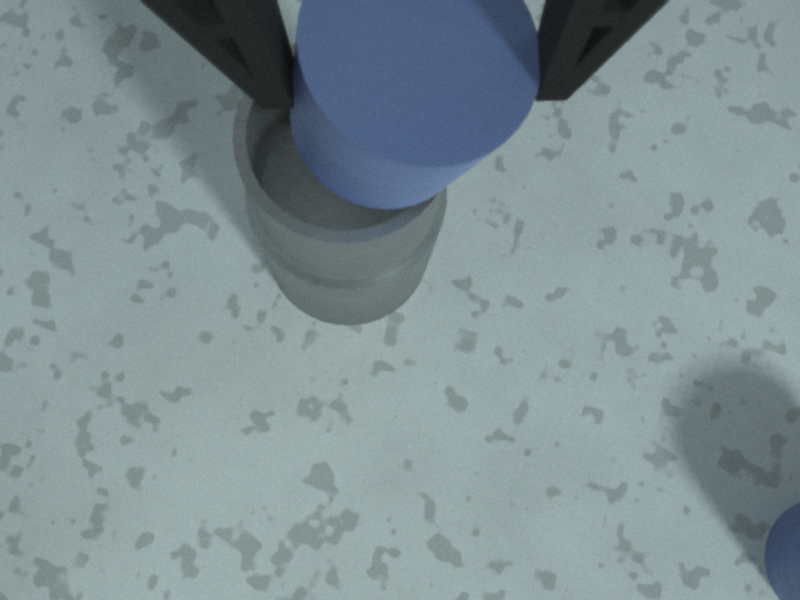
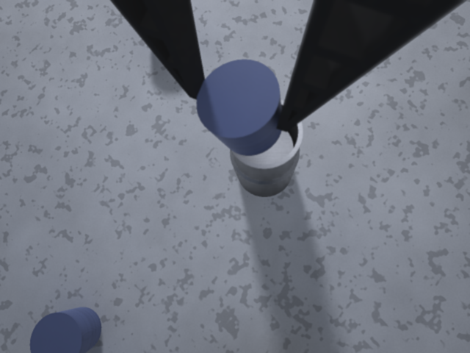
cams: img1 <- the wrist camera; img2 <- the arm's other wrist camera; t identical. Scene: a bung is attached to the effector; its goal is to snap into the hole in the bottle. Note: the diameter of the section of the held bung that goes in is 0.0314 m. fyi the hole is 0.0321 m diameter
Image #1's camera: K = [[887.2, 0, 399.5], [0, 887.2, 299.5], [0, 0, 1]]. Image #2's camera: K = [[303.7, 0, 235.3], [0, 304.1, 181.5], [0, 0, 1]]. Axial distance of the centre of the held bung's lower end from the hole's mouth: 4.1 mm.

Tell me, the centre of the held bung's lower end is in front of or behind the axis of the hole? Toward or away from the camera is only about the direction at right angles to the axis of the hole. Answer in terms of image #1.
behind
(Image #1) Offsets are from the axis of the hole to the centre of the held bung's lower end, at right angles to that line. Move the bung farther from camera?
No
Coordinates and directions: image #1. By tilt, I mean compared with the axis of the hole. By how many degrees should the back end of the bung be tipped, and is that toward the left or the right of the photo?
10.2°, toward the left.
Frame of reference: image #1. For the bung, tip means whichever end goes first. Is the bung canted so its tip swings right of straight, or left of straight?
Left
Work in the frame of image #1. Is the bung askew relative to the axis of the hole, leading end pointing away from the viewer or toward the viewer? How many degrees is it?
toward, 0.6°
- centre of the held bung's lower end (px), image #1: (381,121)
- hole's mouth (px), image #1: (343,135)
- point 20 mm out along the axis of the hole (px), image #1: (341,85)
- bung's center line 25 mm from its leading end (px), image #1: (420,51)
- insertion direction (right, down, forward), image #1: [-0.05, 0.17, 0.98]
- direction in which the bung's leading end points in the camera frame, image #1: [-0.22, 0.18, 0.96]
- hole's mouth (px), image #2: (264,131)
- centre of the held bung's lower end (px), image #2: (251,126)
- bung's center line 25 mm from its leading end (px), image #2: (237,99)
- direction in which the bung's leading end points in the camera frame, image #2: [0.26, 0.25, 0.93]
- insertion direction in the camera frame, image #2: [0.09, 0.19, 0.98]
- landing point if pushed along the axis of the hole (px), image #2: (251,129)
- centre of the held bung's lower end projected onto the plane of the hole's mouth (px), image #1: (380,130)
